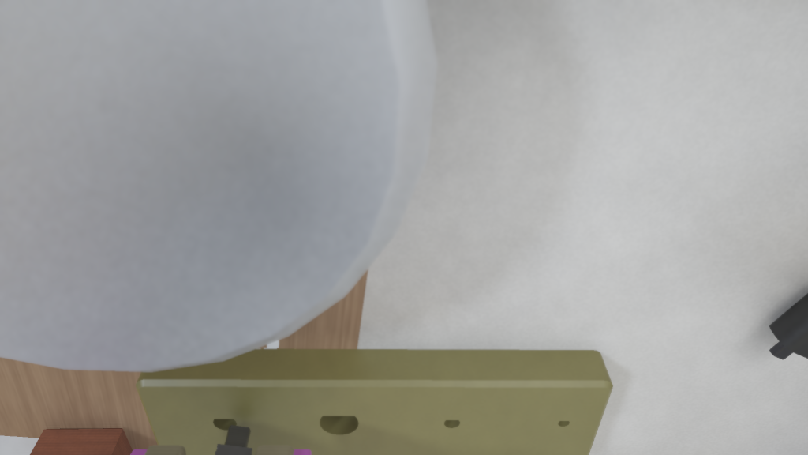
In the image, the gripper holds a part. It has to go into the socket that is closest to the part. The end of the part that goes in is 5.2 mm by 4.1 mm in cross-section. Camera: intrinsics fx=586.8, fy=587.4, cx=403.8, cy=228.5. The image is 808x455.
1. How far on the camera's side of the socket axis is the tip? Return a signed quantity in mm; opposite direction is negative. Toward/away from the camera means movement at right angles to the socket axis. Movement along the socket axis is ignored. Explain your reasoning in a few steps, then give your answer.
Tip at (239, 429), socket at (224, 423)
Gap along the axis ≈ 2.1 mm
Pushed straight in, it lands at (241, 422)
Its miss has a component of 3.8 px closer to the camera
Scale that way ≈ 2.57 px/mm
Offset = 3.8 / 2.57 = 1.5 mm
Answer: +1.5
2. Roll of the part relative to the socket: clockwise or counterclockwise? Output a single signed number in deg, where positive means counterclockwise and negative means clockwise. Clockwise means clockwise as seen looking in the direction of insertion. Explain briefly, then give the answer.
Across its tip, its midline runs from (228, 428) to (250, 431)
Matched to the socket, that would run from (228, 429) to (250, 429)
So it's rolled about 13° clockwise
Answer: -13
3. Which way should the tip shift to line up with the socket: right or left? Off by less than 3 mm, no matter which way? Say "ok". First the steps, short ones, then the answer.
Tip at (239, 429), socket at (224, 423)
Gap along the axis ≈ 2.1 mm
Pushed straight in, it lands at (241, 422)
Its miss has a component of 15.9 px right
Scale that way ≈ 4.32 px/mm
Offset = 15.9 / 4.32 = 3.7 mm
Answer: left
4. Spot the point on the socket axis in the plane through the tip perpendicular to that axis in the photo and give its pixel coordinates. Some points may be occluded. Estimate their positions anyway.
(222, 430)
